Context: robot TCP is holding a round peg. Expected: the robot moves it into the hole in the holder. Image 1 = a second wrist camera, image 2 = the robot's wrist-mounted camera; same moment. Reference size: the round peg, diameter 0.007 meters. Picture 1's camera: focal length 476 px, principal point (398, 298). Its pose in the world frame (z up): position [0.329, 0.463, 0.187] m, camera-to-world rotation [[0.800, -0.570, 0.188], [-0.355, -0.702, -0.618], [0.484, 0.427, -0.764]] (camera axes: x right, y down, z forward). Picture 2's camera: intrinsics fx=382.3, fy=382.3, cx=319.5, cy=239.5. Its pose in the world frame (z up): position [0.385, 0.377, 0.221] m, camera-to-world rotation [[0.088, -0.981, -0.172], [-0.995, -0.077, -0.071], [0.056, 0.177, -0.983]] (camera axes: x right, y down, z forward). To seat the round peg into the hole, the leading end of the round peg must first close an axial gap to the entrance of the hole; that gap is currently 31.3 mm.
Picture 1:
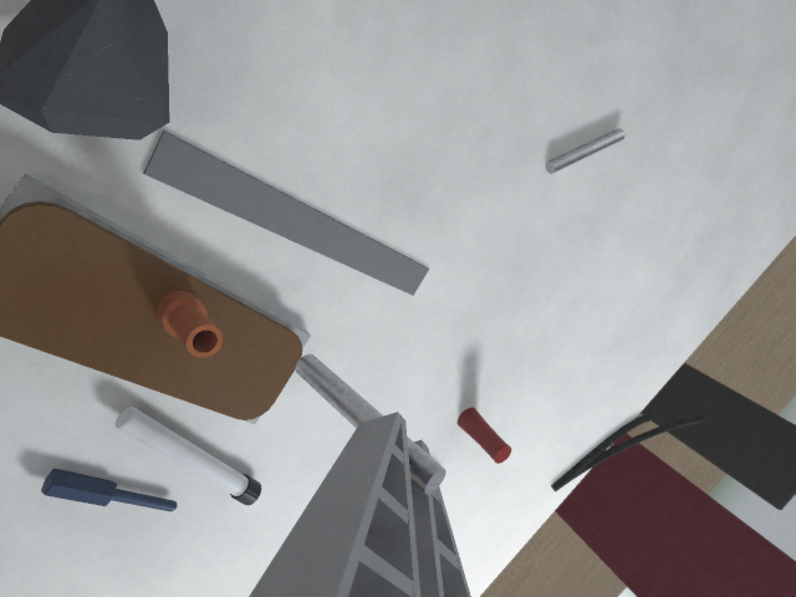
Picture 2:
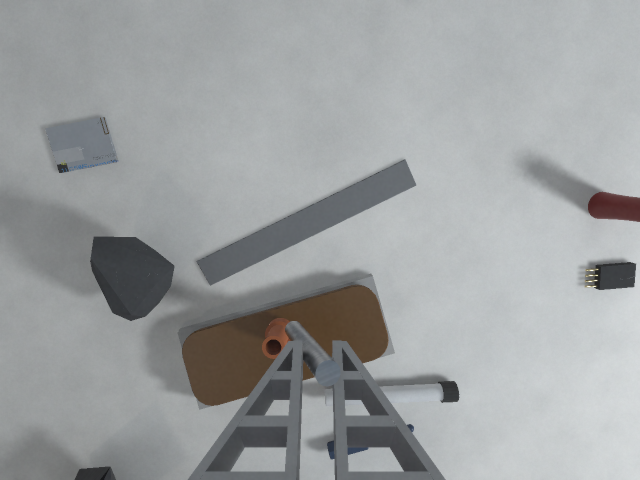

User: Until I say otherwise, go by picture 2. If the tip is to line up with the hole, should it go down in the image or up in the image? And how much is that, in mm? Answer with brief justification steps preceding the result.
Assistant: Tip at (293, 329), hole at (273, 347)
Gap along the axis ≈ 31.3 mm
Pushed straight in, it lands at (297, 314)
Its miss has a component of 32.5 px up in the image
Scale that way ≈ 2.08 px/mm
Offset = 32.5 / 2.08 = 15.6 mm
Answer: down, 15.6 mm
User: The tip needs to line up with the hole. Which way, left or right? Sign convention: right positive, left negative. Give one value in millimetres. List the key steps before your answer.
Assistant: Tip at (293, 329), hole at (273, 347)
Gap along the axis ≈ 31.3 mm
Pushed straight in, it lands at (297, 314)
Its miss has a component of 24.5 px right
Scale that way ≈ 2.08 px/mm
Offset = 24.5 / 2.08 = 11.8 mm
Answer: -11.8
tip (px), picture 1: (305, 364)
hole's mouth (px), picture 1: (205, 341)
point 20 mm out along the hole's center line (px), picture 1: (225, 365)
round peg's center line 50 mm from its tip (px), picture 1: (429, 476)
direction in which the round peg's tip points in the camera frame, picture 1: [-0.68, -0.43, 0.59]
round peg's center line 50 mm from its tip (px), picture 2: (326, 370)
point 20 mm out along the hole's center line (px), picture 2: (267, 360)
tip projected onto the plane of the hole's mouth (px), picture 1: (264, 329)
